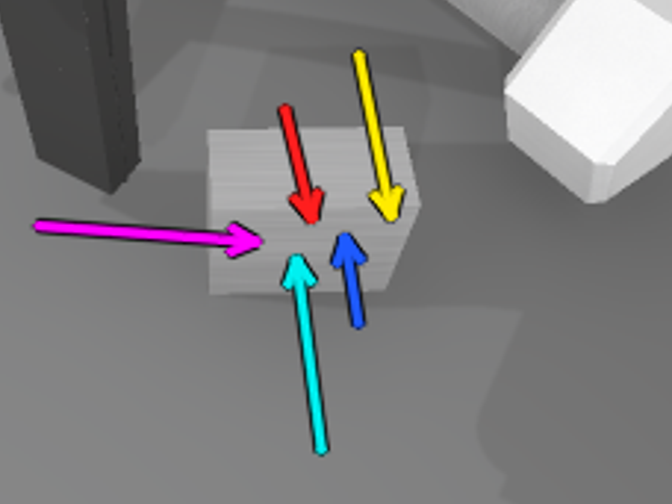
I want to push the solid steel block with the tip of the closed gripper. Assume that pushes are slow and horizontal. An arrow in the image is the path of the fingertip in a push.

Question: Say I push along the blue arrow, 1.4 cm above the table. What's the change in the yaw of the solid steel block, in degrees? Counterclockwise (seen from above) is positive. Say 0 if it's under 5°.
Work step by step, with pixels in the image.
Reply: The push goes from (358, 323) to (345, 238).
In the image, it goes mostly up.
The center of mass is at (301, 214). Projected to the push's height, it's at (299, 224).
The push's line passes right of the center of mass.
Pushing up, right of the center of mass, turns it counterclockwise.
Answer: 32
